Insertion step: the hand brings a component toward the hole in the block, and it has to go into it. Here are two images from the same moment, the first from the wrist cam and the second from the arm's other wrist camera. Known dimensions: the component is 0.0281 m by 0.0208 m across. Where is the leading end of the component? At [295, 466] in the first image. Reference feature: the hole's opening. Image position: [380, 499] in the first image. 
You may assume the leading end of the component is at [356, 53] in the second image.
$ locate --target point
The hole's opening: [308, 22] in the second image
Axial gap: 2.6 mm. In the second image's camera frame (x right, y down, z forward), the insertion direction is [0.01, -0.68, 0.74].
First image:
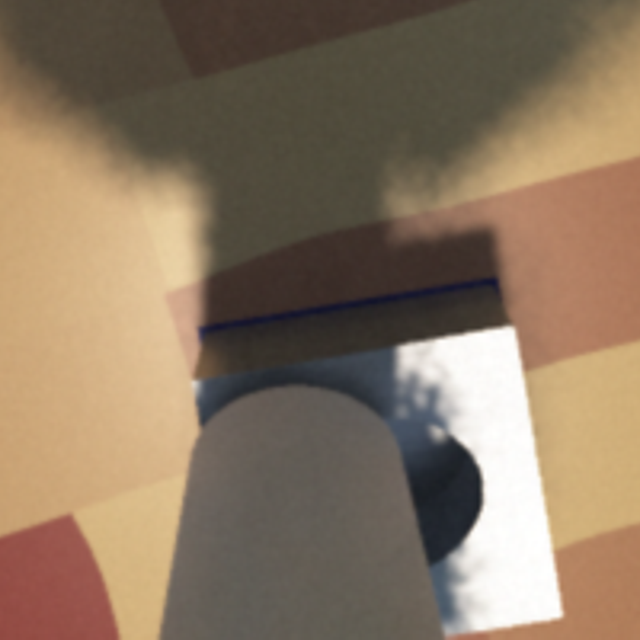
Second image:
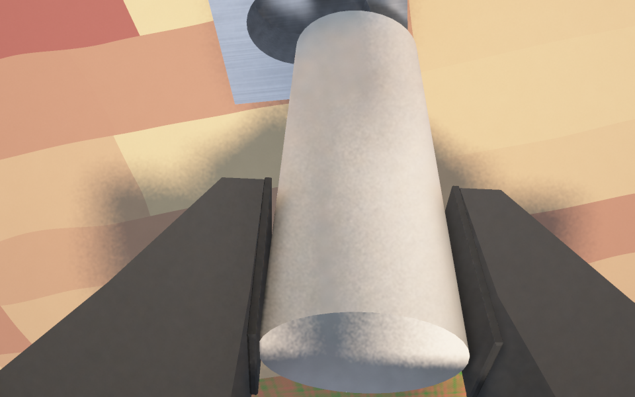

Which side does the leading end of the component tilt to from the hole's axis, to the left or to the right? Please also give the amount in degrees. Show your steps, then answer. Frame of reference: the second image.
Leading end at [356, 53]
50 mm back along its center line: [359, 206]
If it were straight, that would be at [368, 198]
The difference has a component of 9.0 px to the left
At about 6.0 px/mm, that's 9.0 / 6.0 = 1.5 mm
Its tail end leans asin(1.5 / 50) = 2° that way, so its leading end points to the right
=> 2° right
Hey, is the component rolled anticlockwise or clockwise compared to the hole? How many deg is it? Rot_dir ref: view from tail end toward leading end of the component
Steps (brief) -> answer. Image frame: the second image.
Across its leading end, its midline runs from [296, 48] to [415, 57]
Matched to the hole, that would run from [297, 58] to [416, 47]
So it's rolled about 10° clockwise
=> 10° clockwise
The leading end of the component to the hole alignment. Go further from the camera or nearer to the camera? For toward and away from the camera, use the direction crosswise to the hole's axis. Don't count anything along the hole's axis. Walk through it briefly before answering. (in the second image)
The second image: leading end at [356, 53], hole at [308, 22]
The first image: leading end at [295, 466], hole at [380, 499]
Let g be the gap along the axis, d the offset away from the second image's camera, and s the offset to the right in the second image
s ≈ 10.8 mm
In the second image it looks 6.1 mm out along the axis: 0.42 g + 0.9 d - 0.09 s = 6.1
In the first image it looks -5.0 mm out along the axis: 0.44 g - 0.9 d - 0.03 s = -5.0
Solving: g = 2.8 mm, d = 6.6 mm
=> Nearer
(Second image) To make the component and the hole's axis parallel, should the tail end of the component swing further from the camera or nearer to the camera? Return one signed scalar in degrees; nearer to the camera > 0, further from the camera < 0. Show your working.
Leading end at [356, 53]
50 mm back along its center line: [359, 206]
If it were straight, that would be at [368, 198]
The difference has a component of 7.8 px further from the camera
At about 4.38 px/mm, that's 7.8 / 4.38 = 1.8 mm
Its tail end leans asin(1.8 / 50) = 2° that way, so its leading end points nearer to the camera
=> 2
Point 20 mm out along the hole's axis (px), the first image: [390, 583]
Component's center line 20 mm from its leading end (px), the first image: [298, 540]
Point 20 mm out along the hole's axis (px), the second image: [306, 66]
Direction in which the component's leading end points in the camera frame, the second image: [0.04, -0.70, 0.71]
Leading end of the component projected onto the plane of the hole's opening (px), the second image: [355, 47]
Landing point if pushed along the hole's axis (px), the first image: [295, 457]
